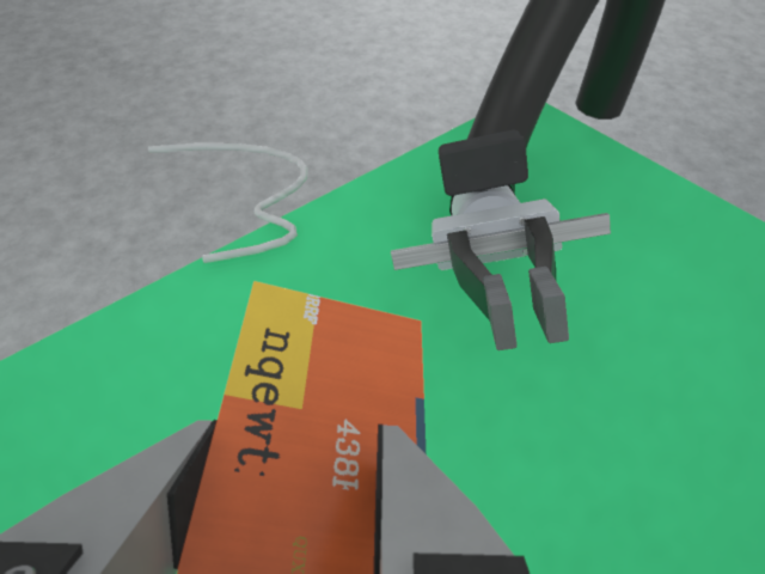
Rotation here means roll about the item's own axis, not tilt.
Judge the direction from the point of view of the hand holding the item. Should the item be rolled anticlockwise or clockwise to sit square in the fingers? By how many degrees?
anticlockwise, 18 deg
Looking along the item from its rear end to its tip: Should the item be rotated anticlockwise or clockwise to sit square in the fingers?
anticlockwise
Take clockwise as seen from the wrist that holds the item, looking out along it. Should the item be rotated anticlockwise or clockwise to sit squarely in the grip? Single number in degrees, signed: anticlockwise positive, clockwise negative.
18
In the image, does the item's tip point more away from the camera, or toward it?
away
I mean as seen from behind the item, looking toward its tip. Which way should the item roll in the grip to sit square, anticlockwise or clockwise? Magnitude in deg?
anticlockwise, 18 deg
